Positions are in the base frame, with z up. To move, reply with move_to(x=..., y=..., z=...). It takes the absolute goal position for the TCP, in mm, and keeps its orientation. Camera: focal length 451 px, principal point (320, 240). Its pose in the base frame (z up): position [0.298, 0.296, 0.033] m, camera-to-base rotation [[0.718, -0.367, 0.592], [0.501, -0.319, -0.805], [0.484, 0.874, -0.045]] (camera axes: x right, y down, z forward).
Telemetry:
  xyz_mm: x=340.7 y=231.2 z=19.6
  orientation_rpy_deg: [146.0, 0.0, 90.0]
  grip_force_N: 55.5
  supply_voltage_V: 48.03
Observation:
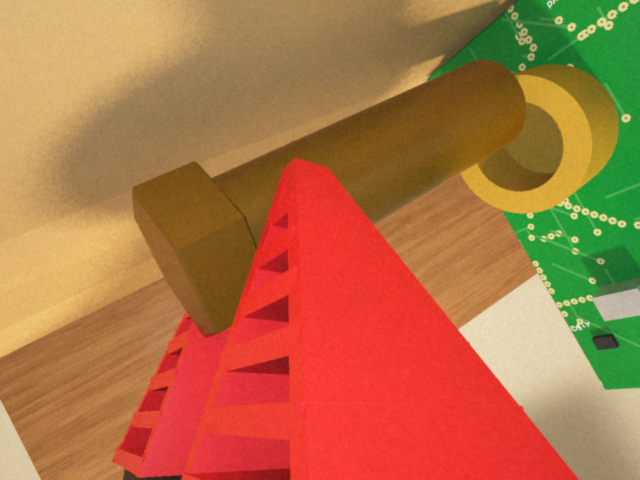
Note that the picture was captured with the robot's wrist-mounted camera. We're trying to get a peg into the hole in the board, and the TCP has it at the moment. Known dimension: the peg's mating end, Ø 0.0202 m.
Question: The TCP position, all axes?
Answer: x=340.7 y=231.2 z=19.6
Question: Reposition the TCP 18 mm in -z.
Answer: move_to(x=340.7, y=231.2, z=1.6)
